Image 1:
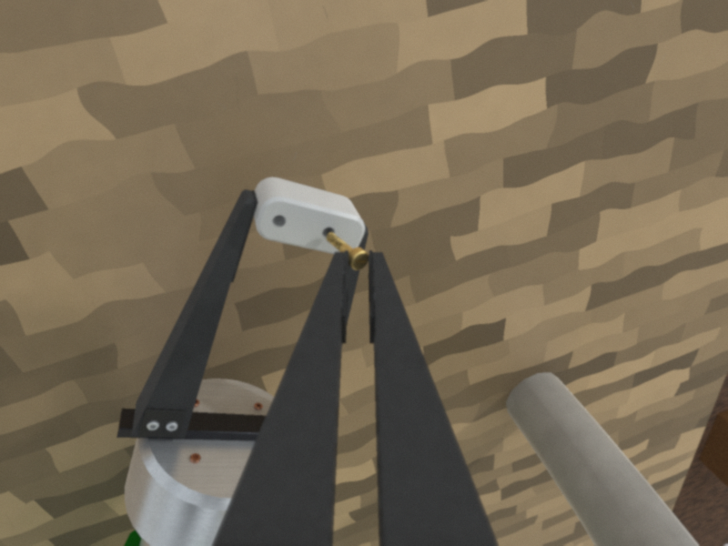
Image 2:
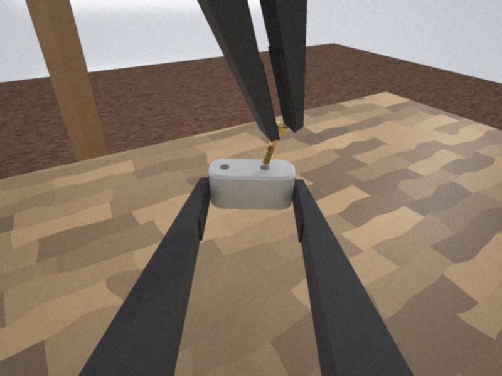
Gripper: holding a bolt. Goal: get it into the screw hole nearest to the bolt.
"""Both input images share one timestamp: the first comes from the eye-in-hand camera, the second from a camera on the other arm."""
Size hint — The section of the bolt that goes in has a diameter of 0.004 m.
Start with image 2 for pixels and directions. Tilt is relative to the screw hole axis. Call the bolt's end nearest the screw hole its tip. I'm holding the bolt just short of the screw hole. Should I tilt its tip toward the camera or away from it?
Away from the camera.
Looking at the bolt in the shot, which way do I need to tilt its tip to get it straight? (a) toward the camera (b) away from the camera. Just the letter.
b
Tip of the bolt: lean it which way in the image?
Right
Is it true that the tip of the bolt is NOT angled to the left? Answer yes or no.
no
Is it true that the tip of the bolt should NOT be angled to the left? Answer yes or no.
yes
